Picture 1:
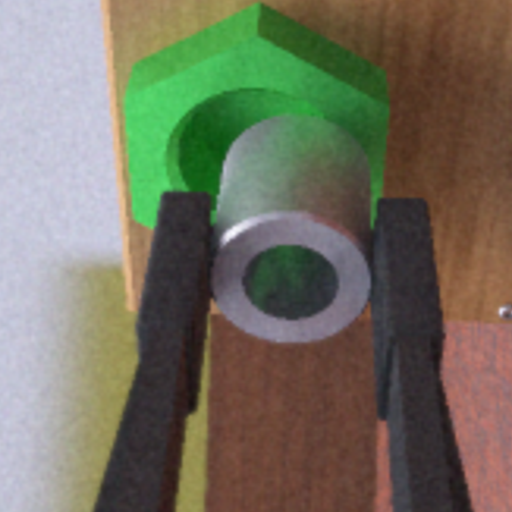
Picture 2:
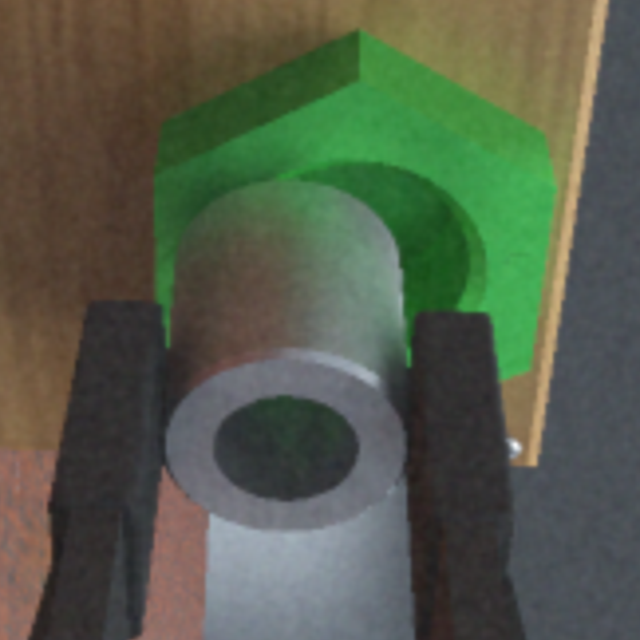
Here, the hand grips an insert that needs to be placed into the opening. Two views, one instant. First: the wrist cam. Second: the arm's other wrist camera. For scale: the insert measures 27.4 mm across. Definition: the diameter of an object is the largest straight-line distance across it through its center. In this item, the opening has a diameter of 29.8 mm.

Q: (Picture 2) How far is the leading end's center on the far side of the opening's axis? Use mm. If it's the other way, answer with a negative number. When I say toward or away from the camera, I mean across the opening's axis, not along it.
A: -1.7
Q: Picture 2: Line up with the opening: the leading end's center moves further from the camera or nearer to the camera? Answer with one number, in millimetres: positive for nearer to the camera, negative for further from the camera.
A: -1.7
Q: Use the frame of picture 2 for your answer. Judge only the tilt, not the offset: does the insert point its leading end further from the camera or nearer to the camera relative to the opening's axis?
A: Nearer
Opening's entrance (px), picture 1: (255,166)
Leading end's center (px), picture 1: (296,178)
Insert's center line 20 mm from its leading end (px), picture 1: (292,243)
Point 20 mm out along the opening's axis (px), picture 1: (250,233)
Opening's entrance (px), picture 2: (348,277)
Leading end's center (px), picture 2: (286,272)
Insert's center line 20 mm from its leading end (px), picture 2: (286,382)
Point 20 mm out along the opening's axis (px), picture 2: (350,380)
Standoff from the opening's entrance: 1.4 mm
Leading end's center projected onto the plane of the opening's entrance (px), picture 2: (287,265)
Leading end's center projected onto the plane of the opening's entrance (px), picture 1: (296,173)
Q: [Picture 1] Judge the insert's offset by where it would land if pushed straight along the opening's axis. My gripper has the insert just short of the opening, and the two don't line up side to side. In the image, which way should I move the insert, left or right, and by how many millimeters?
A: Left, 7.7 mm
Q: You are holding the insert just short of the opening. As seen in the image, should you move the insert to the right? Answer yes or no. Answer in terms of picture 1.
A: No
